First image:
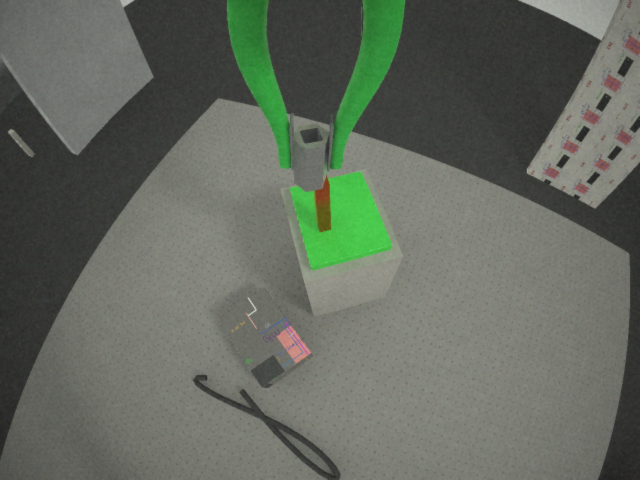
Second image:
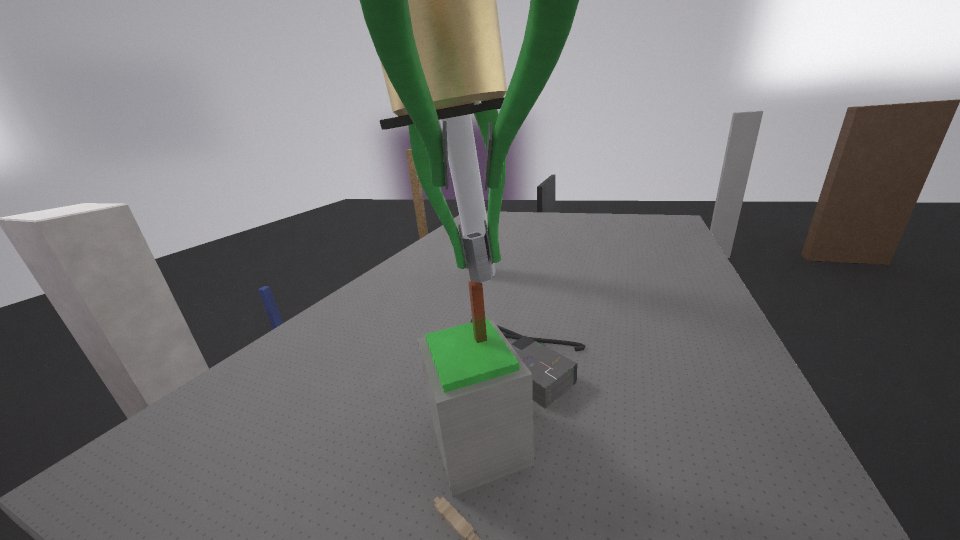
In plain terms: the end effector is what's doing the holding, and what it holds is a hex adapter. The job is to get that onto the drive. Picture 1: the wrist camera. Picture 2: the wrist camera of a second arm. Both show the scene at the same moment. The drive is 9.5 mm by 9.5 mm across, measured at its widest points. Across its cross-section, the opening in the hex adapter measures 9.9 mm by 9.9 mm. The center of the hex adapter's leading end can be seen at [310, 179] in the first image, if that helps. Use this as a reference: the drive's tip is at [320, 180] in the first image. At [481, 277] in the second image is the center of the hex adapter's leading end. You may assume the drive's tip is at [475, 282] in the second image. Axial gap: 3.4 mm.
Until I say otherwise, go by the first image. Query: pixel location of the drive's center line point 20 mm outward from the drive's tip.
[318, 158]
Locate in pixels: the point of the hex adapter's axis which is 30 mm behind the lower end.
[311, 144]
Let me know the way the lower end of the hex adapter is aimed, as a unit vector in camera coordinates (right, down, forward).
[-0.05, 0.45, 0.89]
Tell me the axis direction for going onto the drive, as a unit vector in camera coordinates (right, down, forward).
[0.04, 0.45, 0.89]
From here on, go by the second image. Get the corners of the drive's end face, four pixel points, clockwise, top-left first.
[468, 281], [478, 279], [482, 283], [471, 286]
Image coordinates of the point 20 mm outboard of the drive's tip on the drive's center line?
[473, 260]
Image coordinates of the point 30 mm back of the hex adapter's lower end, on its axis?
[475, 243]
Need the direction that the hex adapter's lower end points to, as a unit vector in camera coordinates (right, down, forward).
[0.16, 0.90, 0.40]
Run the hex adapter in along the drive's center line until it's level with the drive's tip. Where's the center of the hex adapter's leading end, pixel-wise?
[482, 281]
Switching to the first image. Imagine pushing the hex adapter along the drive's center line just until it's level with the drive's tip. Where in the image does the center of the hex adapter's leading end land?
[310, 183]
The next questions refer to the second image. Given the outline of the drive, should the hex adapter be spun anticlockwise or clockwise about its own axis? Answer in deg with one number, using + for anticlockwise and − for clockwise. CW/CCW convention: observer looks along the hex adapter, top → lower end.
-2
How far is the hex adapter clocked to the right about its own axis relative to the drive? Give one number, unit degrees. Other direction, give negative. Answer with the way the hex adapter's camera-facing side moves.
2
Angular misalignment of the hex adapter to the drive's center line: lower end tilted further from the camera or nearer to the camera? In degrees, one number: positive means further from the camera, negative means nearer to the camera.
0
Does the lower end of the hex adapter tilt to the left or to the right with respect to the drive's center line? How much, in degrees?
Right, 5°
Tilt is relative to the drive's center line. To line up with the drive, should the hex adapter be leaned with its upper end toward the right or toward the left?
Its upper end should be leaned toward the right.
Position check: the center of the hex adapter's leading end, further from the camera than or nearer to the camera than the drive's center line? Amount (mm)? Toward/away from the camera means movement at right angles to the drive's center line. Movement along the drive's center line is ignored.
Further, 1.8 mm
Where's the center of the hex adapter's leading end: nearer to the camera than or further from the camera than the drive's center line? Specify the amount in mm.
Further, 1.8 mm
